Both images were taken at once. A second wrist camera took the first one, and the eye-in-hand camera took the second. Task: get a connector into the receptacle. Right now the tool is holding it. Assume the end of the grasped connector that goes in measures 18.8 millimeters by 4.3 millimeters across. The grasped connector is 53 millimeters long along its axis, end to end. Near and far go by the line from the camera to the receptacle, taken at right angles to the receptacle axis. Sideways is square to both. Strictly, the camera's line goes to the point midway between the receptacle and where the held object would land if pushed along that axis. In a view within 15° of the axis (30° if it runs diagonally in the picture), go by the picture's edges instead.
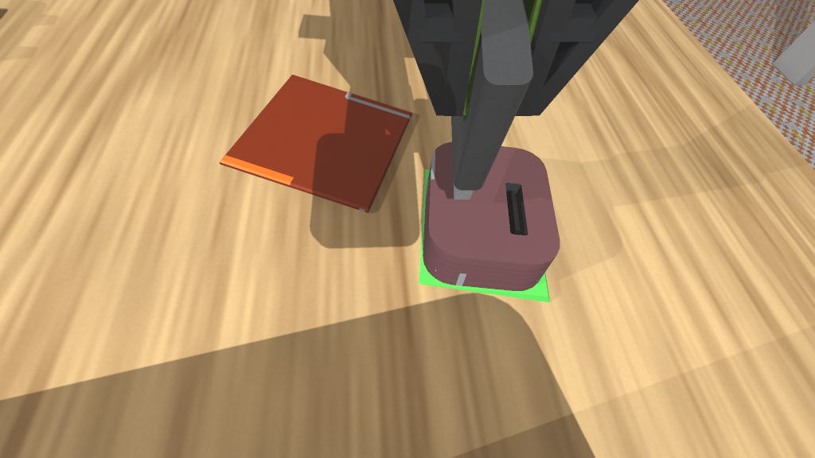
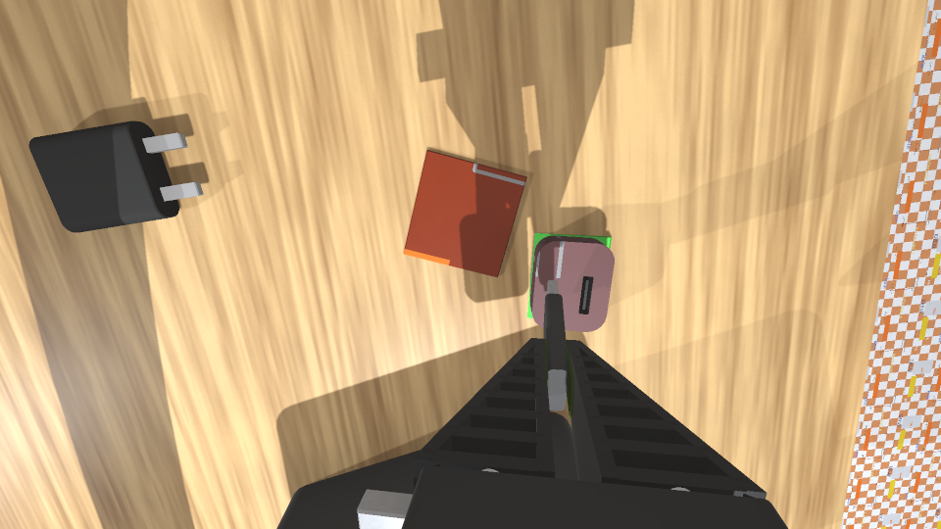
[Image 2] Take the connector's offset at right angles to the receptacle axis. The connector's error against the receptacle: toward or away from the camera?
Toward
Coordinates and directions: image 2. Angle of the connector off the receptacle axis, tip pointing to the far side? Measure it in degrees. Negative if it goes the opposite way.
-16
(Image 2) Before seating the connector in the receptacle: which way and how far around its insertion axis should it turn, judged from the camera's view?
clockwise 5°
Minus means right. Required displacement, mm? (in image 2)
-14 mm
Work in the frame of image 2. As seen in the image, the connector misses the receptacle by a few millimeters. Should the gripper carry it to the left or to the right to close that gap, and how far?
To the right, 14 mm
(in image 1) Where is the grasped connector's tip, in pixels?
[460, 167]
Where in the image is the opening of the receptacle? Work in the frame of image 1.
[516, 207]
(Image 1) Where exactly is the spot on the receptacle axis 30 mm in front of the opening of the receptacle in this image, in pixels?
[553, 126]
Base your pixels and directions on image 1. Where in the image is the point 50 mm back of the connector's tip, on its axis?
[500, 32]
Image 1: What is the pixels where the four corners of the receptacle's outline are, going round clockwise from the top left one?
[505, 182], [521, 184], [528, 235], [510, 233]
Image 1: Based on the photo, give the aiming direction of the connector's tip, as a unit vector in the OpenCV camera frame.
[0.00, 0.28, 0.96]
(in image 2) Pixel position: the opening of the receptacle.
[586, 295]
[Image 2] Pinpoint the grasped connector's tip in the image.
[551, 296]
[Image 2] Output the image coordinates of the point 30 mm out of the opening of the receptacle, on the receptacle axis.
[601, 319]
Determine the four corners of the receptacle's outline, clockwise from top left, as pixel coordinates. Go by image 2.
[583, 276], [593, 276], [588, 314], [578, 313]
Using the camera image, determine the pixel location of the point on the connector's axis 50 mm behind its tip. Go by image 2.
[556, 385]
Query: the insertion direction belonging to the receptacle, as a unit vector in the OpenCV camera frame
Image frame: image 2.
[0.07, -0.25, 0.97]
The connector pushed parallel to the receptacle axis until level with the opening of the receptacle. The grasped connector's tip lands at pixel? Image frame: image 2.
[548, 288]
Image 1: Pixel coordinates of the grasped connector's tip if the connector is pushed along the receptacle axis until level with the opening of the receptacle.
[453, 195]
